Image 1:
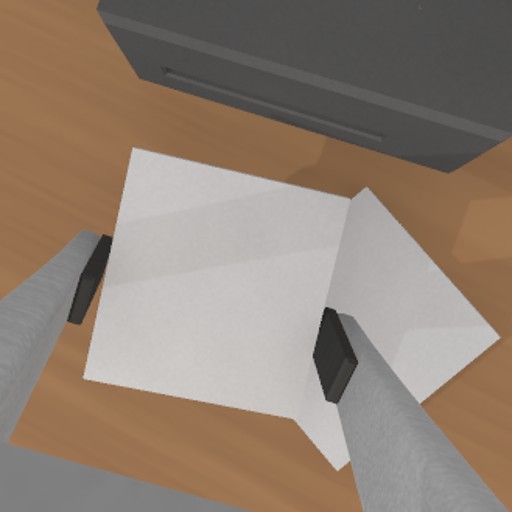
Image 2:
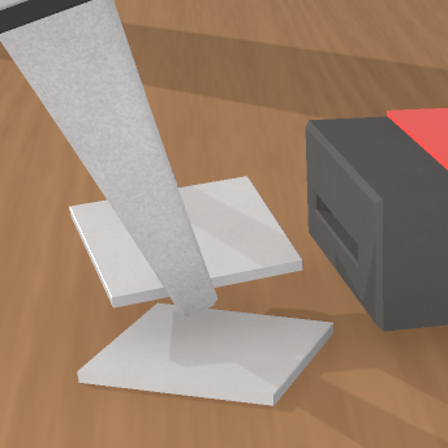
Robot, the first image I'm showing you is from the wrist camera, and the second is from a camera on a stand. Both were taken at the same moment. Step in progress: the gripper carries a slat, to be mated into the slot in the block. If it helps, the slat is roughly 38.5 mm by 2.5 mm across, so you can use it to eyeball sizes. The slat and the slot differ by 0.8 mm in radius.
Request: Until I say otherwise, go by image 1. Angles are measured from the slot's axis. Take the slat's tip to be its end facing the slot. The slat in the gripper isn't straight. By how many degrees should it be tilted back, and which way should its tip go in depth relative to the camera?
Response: 4°, tip away from the camera
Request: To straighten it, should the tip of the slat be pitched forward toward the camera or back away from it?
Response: The tip should be pitched back away from the camera.
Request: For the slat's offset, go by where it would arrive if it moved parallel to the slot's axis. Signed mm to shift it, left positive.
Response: -0.9 mm
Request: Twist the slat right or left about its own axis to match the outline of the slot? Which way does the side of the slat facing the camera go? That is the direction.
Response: Left
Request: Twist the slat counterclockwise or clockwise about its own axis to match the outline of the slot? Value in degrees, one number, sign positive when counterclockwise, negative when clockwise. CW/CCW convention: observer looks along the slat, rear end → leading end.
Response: +12
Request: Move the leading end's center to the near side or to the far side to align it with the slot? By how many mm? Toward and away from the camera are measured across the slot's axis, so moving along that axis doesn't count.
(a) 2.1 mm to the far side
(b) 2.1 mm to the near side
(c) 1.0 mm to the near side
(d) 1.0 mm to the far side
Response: a
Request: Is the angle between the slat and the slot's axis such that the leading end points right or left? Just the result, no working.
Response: Left
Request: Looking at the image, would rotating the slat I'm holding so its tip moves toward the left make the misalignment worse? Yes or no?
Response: Yes
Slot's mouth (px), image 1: (271, 104)
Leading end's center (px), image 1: (243, 173)
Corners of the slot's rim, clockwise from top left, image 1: (163, 67), (384, 134), (379, 140), (166, 75)
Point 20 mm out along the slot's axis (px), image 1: (235, 211)
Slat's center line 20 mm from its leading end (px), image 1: (217, 285)
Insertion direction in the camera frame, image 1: [0.32, -0.95, 0.00]
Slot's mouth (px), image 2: (334, 226)
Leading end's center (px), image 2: (274, 221)
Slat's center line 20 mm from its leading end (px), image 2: (186, 237)
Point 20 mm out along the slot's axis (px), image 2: (246, 233)
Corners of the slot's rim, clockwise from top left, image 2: (314, 192), (357, 246), (357, 264), (314, 209)
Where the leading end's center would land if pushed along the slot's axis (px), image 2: (333, 217)
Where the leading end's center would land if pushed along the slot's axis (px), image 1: (267, 99)
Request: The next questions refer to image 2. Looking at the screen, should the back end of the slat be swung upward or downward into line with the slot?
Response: upward
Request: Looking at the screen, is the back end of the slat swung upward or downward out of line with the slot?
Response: downward
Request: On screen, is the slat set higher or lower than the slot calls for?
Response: higher
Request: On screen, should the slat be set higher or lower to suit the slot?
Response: lower
